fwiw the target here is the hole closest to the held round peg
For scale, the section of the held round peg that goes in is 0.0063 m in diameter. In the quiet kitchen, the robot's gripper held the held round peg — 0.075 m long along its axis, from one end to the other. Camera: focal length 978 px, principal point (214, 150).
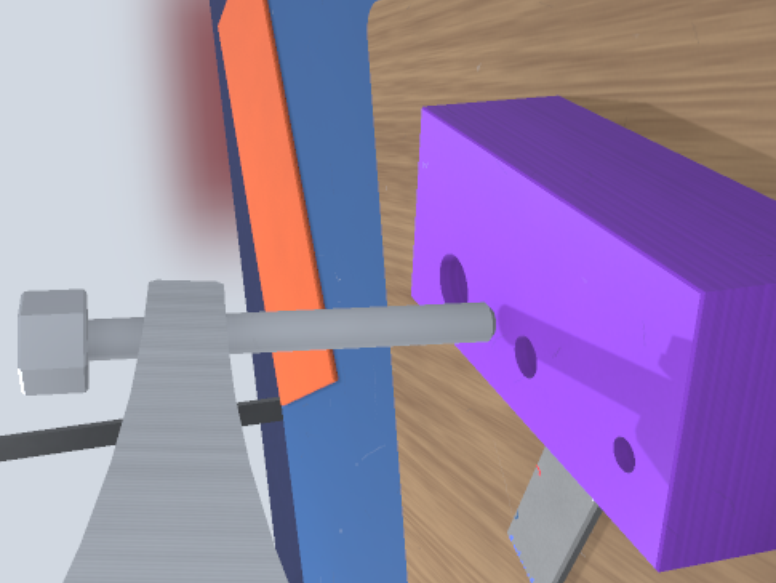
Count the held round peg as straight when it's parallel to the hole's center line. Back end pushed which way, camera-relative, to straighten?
Toward the camera.
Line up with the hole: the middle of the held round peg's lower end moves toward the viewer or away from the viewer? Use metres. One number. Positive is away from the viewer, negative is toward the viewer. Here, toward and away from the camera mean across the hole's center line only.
-0.006
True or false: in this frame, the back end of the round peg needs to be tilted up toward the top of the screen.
False
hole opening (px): (525, 356)
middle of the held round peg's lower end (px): (490, 321)
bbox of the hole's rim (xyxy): [514, 335, 536, 378]
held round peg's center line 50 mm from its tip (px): (182, 335)
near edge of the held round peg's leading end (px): (495, 320)
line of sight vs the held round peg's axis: 68 degrees
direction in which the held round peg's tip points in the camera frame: [0.99, -0.02, 0.11]
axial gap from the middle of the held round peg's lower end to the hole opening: 0.002 m
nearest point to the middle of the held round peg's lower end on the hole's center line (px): (515, 358)
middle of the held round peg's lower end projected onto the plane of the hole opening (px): (500, 320)
